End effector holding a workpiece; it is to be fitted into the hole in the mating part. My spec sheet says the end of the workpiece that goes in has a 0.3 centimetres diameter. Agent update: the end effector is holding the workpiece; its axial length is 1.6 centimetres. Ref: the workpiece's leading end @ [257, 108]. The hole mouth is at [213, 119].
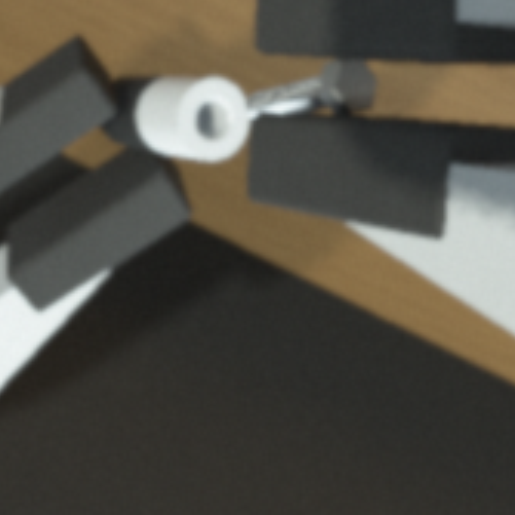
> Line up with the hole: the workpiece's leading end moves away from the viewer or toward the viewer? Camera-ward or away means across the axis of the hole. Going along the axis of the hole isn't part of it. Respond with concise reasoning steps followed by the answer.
Tip at [257, 108], hole at [213, 119]
Gap along the axis ≈ 24.3 mm
Pushed straight in, it lands at [144, 99]
Its miss has a component of 70.9 px toward the viewer
Scale that way ≈ 7.61 px/mm
Offset = 70.9 / 7.61 = 9.3 mm
=> Away
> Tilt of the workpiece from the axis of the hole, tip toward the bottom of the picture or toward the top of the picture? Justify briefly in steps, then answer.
Tip at [257, 108]
10 mm back along its center line: [317, 94]
If it were straight, that would be at [317, 113]
The difference has a component of 19.6 px toward the top of the picture
At about 11.27 px/mm, that's 19.6 / 11.27 = 1.7 mm
Its back end leans asin(1.7 / 10) = 10° that way, so its tip points toward the bottom of the picture
=> Down
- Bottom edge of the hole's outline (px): [212, 138]
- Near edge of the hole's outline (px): [197, 117]
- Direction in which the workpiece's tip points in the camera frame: [-0.50, 0.13, 0.86]
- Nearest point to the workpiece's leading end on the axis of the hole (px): [334, 132]
